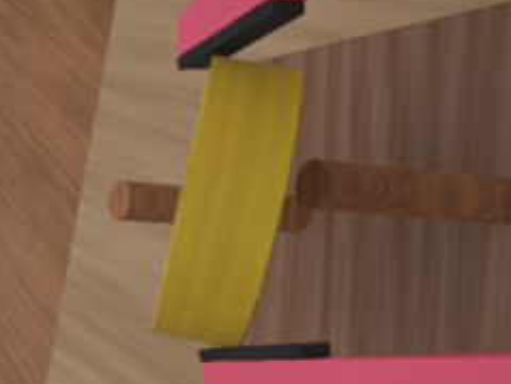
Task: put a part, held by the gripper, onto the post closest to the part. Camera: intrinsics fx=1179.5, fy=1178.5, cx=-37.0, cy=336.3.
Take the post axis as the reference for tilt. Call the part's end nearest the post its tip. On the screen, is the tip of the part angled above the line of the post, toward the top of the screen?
No
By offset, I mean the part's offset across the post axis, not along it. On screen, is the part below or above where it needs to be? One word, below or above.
below
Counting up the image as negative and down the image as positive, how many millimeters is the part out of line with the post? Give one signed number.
+5 mm
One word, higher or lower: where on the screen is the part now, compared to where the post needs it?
lower
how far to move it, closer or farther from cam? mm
farther, 6 mm
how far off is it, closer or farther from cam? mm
closer, 6 mm
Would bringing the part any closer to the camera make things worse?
Yes
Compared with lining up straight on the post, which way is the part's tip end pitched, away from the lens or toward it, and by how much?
Toward the lens, 34.2°
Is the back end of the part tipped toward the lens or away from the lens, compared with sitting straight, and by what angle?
Away from the lens, 34.2°
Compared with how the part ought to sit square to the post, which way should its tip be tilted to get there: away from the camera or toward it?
Away from the camera
